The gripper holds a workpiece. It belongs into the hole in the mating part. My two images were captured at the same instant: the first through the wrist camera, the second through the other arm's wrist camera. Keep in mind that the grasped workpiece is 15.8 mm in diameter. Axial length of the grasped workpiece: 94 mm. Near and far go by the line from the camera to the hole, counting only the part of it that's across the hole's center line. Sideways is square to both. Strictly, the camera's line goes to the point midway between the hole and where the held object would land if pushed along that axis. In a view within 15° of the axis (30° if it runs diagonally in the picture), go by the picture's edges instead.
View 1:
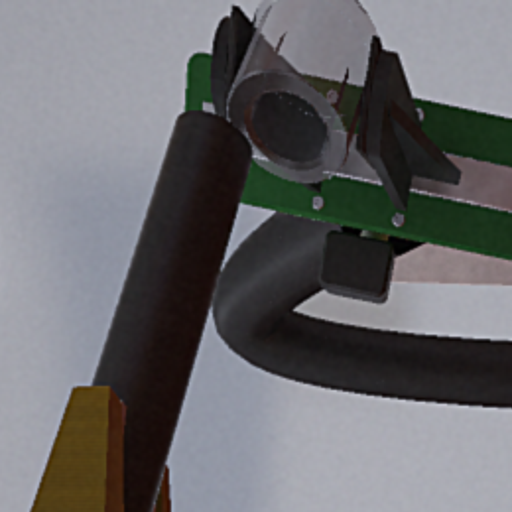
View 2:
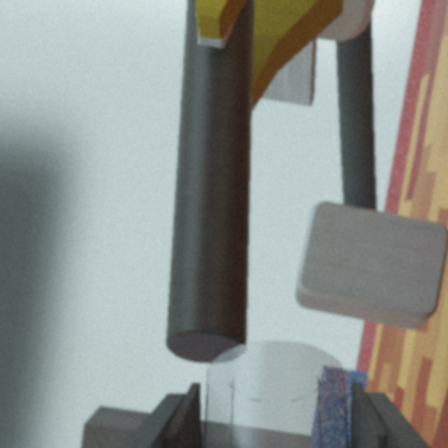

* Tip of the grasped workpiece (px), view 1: x=215, y=138
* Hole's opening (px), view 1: x=288, y=132
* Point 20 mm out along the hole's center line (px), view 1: x=262, y=203
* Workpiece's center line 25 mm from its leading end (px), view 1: x=183, y=245
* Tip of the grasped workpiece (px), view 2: x=206, y=349
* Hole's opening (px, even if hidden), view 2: x=275, y=377
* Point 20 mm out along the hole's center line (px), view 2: x=275, y=291
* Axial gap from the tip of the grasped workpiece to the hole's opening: 7 mm
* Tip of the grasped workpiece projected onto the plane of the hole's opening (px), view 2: x=204, y=379
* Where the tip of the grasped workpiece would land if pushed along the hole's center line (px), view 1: x=224, y=116
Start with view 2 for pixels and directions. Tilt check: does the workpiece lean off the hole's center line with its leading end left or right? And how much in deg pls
0 deg
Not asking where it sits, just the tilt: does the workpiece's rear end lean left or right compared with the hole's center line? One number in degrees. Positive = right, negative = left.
0
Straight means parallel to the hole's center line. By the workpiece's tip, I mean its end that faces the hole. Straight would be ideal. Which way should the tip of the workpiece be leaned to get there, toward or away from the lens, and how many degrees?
Toward the lens, 9°
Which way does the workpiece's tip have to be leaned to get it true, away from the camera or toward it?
Toward
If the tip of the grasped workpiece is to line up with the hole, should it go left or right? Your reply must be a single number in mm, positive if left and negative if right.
-13
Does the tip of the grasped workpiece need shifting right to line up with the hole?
Yes
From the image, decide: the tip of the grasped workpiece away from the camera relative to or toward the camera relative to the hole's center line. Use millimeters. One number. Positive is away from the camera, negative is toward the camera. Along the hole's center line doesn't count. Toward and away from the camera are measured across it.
1
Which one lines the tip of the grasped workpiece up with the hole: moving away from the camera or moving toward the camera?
Toward
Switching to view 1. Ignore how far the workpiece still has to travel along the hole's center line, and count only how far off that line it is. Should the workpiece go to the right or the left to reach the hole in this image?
The right
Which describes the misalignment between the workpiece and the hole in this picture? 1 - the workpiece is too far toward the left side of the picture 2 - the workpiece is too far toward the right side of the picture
1
